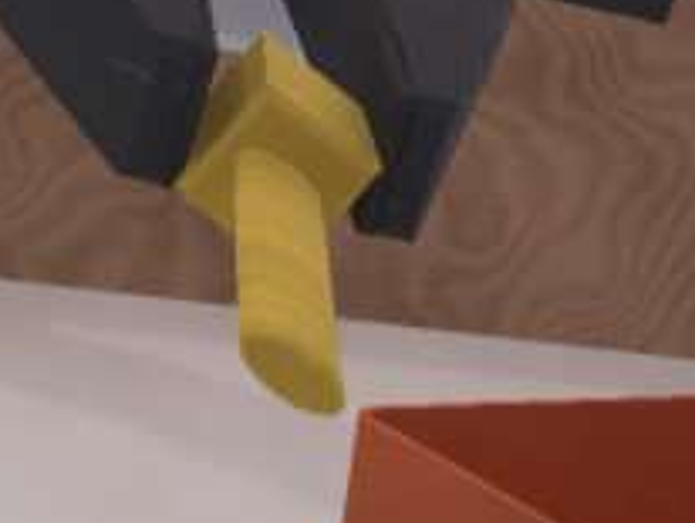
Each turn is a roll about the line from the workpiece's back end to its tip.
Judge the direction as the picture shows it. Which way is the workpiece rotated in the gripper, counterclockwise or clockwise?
clockwise

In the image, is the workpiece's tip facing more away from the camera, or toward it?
toward

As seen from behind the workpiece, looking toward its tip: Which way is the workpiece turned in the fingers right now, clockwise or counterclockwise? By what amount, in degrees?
24.1° counterclockwise

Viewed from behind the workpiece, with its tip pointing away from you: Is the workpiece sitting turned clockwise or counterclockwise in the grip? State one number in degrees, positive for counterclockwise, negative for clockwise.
24.1

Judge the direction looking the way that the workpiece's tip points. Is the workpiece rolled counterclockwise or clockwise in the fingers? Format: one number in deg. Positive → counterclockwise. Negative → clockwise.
24.1
